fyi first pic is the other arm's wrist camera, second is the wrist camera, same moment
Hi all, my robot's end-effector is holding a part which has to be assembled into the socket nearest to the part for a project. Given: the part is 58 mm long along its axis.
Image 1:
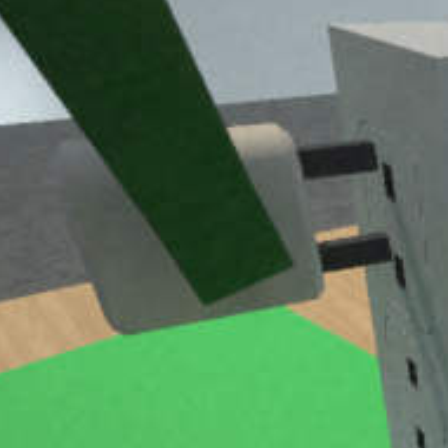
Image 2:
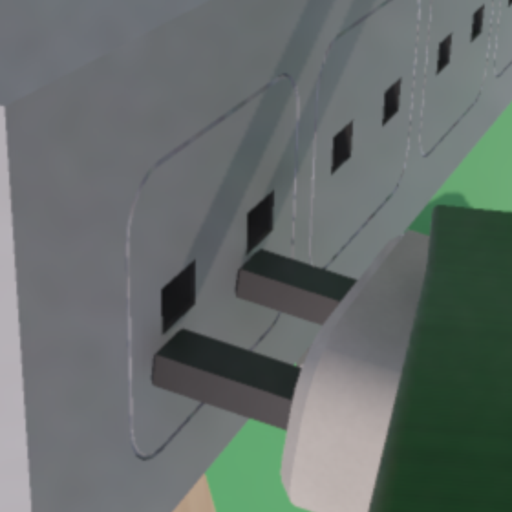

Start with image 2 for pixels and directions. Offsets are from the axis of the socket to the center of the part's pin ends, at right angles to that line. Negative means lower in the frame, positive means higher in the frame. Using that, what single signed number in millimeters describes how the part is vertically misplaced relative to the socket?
-6.5 mm
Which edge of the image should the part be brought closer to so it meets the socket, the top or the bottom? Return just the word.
top
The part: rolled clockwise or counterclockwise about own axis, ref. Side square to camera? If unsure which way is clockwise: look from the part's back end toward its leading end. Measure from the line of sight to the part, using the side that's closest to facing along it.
Counterclockwise
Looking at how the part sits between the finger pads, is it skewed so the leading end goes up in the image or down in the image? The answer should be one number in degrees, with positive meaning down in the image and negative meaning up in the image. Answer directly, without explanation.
-7
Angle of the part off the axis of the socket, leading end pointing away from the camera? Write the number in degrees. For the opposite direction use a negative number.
-4
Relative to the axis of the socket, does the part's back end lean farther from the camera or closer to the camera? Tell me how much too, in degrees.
Farther, 4°
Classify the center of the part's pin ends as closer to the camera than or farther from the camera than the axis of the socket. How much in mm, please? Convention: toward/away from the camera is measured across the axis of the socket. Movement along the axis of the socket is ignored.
Closer, 2.2 mm
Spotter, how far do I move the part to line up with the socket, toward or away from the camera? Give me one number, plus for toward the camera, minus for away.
-2.2 mm
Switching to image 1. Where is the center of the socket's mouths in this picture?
[394, 228]
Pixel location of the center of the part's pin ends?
[382, 202]
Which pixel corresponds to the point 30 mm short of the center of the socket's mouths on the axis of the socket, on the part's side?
[256, 253]
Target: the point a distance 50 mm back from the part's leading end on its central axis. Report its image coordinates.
[132, 237]
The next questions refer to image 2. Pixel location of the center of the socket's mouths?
[222, 257]
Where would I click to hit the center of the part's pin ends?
[206, 310]
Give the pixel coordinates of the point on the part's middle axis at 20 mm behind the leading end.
[367, 363]
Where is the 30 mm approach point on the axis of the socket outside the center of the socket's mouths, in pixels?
[463, 311]
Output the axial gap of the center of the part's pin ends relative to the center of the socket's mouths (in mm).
0.6 mm
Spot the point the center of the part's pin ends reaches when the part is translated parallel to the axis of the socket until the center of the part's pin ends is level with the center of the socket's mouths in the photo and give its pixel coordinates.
[202, 309]
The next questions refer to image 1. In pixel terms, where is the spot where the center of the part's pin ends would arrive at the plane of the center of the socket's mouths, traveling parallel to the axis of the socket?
[384, 201]
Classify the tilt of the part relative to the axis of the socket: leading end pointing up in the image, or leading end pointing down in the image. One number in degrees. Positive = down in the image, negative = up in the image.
1
